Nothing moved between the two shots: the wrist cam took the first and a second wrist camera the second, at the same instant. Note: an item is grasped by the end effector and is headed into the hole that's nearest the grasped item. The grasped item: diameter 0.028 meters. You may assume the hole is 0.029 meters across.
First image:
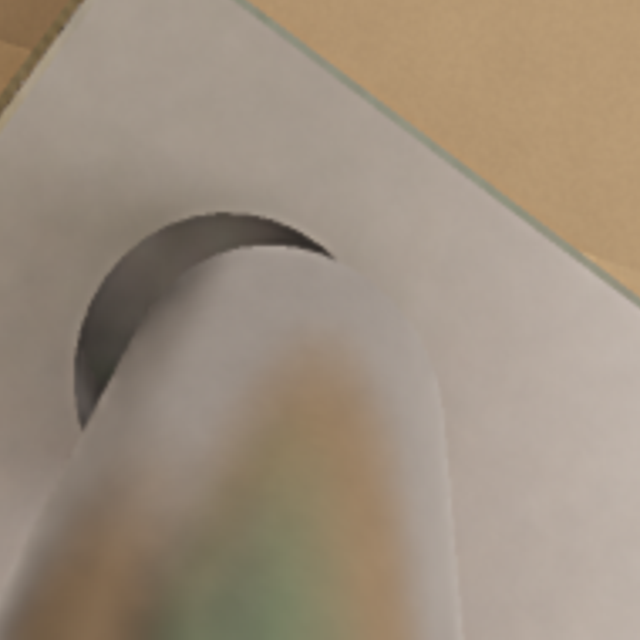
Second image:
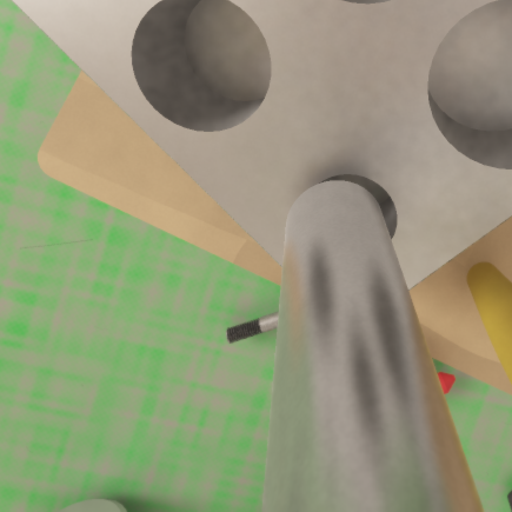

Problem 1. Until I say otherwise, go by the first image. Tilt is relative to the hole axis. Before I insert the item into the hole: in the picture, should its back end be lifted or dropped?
Lifted
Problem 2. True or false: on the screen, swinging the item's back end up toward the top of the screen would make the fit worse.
False
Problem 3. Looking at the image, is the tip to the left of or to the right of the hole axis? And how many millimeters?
right, 3.9 mm
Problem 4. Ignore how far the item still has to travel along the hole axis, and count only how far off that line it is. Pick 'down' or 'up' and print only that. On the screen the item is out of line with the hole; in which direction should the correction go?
up
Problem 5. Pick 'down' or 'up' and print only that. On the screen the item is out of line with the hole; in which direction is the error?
down
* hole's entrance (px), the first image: [230, 378]
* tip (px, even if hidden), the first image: [281, 404]
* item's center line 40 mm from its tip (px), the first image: [237, 620]
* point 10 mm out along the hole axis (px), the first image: [241, 407]
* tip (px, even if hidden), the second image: [334, 222]
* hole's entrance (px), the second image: [349, 218]
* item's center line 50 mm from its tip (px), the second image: [350, 345]
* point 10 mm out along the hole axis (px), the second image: [345, 236]
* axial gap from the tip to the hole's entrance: 5.6 mm
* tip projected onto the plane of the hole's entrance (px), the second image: [337, 213]
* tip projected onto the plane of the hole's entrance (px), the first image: [273, 388]
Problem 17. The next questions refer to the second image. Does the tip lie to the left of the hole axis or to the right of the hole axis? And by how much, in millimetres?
left, 3.9 mm
